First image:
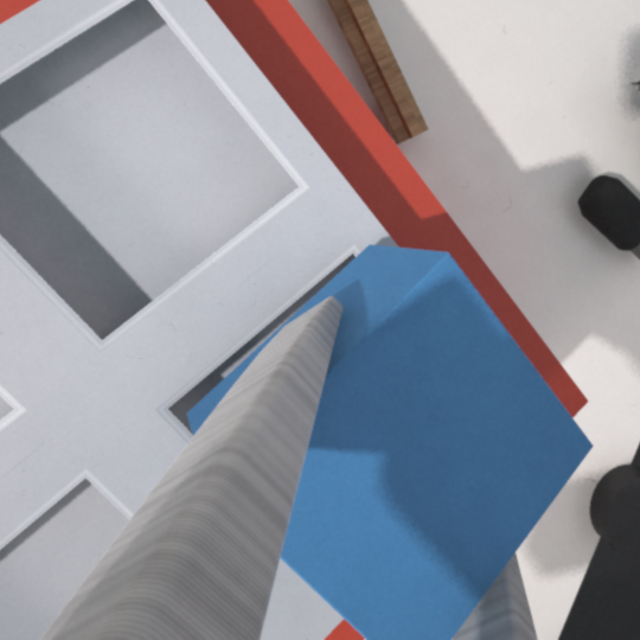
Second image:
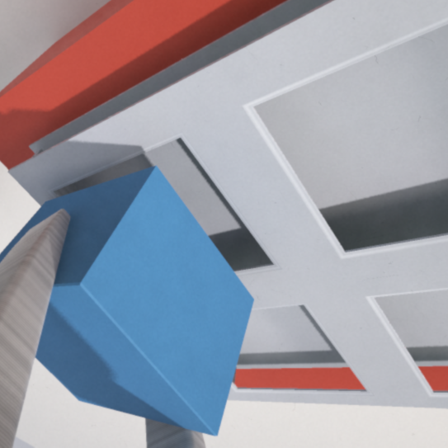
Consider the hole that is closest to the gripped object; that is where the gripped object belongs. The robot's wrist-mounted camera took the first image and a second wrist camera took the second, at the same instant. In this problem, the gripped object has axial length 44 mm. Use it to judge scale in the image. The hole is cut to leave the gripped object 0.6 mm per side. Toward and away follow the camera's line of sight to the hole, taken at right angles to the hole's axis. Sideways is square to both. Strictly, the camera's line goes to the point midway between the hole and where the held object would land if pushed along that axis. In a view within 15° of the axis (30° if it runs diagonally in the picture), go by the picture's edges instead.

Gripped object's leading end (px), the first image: (356, 402)
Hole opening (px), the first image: (336, 409)
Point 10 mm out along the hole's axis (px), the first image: (343, 422)
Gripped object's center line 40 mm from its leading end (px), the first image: (425, 458)
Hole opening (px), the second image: (157, 227)
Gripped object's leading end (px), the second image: (141, 245)
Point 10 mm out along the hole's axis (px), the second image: (150, 248)
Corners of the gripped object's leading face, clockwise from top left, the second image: (46, 200), (157, 164), (254, 298), (131, 300)
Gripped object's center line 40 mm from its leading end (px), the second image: (85, 345)
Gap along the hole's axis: 6.9 mm
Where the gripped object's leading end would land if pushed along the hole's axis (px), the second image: (146, 231)
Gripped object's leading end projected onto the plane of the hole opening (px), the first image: (350, 394)
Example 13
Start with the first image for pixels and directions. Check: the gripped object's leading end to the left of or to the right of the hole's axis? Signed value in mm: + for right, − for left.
5.2
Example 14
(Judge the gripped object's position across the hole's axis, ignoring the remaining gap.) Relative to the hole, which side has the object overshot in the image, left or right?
Right
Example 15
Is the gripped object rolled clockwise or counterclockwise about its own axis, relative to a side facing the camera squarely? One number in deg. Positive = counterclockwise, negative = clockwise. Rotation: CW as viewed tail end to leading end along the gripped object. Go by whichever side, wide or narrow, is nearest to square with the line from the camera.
-8
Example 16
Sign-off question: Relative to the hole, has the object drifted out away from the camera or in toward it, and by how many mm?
In toward the camera, 1.3 mm
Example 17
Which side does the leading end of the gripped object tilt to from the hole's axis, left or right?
Left
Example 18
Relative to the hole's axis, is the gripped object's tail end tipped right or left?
Right
